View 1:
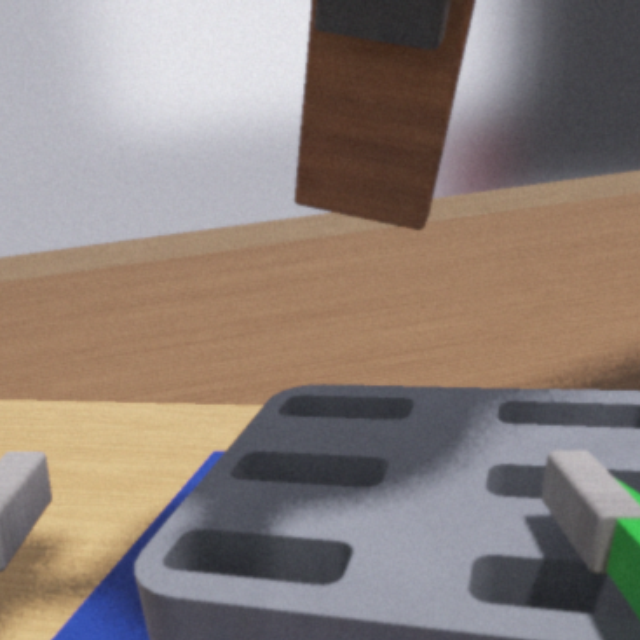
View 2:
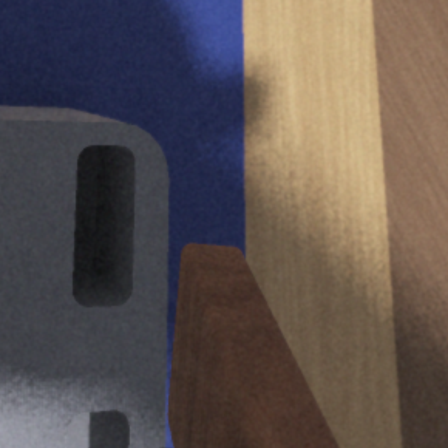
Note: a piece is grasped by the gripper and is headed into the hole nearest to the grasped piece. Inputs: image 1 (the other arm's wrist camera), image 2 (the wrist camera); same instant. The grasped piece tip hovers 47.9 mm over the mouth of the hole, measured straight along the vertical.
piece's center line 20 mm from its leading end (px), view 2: (236, 431)
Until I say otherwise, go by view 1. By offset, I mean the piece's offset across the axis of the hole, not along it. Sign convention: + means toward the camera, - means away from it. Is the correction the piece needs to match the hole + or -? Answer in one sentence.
The correction is -.
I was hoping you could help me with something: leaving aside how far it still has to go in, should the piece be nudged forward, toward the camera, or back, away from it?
back
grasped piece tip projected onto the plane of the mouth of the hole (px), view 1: (370, 406)
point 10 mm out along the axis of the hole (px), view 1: (343, 369)
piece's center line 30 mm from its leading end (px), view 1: (383, 62)
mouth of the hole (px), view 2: (104, 224)
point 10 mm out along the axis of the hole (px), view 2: (120, 235)
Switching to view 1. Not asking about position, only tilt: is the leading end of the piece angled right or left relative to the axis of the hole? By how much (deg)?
left, 10 degrees
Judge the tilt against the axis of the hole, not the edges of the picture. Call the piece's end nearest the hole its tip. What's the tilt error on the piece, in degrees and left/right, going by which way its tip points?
10° left
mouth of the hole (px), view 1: (345, 406)
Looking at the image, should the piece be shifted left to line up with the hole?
Yes
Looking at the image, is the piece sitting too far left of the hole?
No
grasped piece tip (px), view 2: (204, 334)
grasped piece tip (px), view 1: (361, 208)
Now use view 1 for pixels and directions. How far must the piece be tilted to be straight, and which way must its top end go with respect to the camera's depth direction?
18 degrees, top end away from the camera
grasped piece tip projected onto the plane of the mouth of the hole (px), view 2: (105, 253)
